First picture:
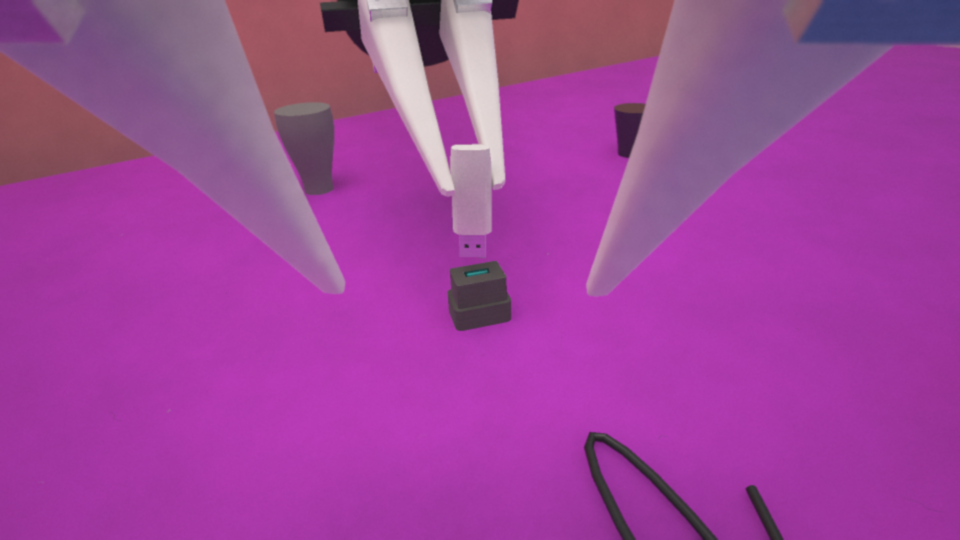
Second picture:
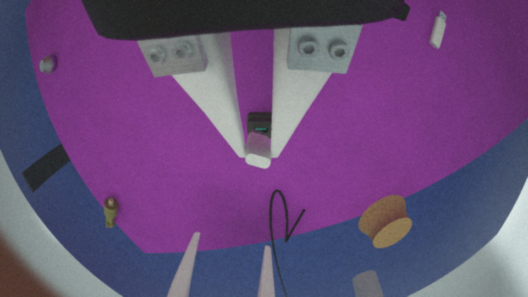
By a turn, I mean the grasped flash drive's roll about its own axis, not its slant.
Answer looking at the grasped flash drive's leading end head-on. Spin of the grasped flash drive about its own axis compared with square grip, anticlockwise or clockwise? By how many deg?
anticlockwise, 19°
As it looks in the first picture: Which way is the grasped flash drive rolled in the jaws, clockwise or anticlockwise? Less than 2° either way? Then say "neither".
clockwise
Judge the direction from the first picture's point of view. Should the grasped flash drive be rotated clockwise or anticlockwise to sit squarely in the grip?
anticlockwise
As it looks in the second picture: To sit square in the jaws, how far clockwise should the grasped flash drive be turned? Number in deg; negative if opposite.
-19
